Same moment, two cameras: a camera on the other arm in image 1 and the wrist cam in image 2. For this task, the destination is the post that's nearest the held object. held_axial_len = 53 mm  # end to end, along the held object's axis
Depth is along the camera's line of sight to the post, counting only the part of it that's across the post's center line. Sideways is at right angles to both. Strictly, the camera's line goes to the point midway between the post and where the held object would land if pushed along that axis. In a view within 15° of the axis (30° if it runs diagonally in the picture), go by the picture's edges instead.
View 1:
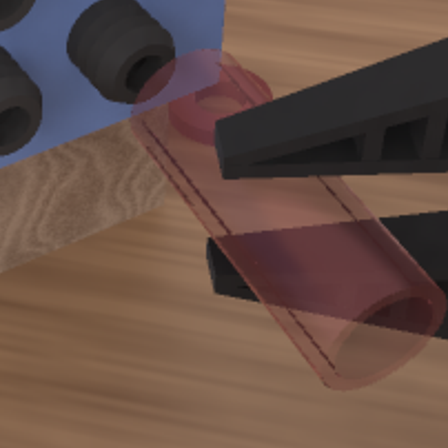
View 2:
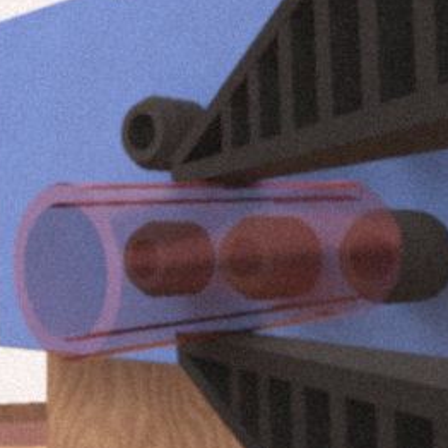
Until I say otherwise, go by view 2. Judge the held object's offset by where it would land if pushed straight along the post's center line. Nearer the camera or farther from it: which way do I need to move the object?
Farther from it.

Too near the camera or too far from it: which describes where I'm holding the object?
Too near the camera.

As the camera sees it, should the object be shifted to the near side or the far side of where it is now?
the far side

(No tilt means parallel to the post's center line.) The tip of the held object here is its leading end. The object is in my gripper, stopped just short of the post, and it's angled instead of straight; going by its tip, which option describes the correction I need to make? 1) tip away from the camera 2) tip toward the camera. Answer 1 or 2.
1

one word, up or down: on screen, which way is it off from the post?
up

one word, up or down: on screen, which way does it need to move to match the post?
down

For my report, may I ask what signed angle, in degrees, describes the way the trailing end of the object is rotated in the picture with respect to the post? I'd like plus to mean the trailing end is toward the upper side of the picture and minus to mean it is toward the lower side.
-3°
